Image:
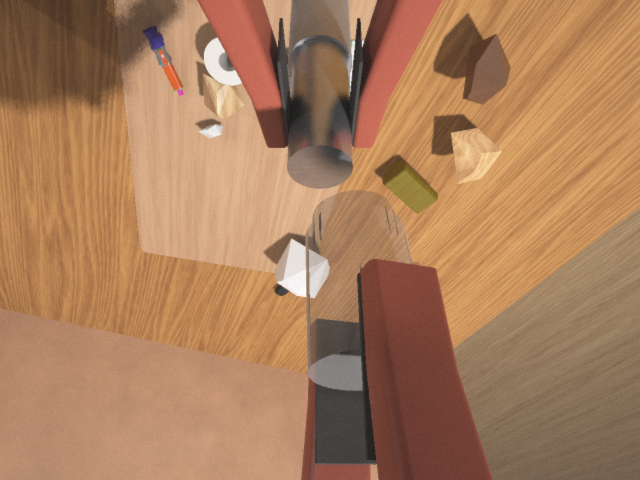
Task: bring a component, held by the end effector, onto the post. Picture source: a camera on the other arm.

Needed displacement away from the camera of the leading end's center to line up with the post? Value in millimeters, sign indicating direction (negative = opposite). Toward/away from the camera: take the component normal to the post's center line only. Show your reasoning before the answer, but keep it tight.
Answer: Leading end at (353, 218), post at (319, 168)
Gap along the axis ≈ 14.3 mm
Pushed straight on, it lands at (351, 184)
Its miss has a component of 16.9 px further from the camera
Scale that way ≈ 1.87 px/mm
Offset = 16.9 / 1.87 = 9.0 mm
Answer: -9.0
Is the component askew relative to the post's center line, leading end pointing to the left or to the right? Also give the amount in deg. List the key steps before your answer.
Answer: Leading end at (353, 218)
20 mm back along its center line: (358, 268)
If it were straight, that would be at (355, 272)
The difference has a component of 2.7 px to the right
At about 3.28 px/mm, that's 2.7 / 3.28 = 0.8 mm
Its tail end leans asin(0.8 / 20) = 2° that way, so its leading end points to the left
Answer: 2° left
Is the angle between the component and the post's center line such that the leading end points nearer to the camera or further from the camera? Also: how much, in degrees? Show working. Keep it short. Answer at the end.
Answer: If it were straight, the component would be seen about 57° from end-on
It's seen about 50° from end-on
Its tail end leans 57 - 50 = 7° nearer to the camera, so its leading end points further from the camera
Answer: 7° further
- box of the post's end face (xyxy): [287, 145, 352, 188]
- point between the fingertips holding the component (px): (363, 302)
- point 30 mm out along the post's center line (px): (319, 247)
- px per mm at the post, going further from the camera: 2.0
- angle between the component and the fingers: 7°
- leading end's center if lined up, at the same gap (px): (319, 203)
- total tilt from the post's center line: 7°
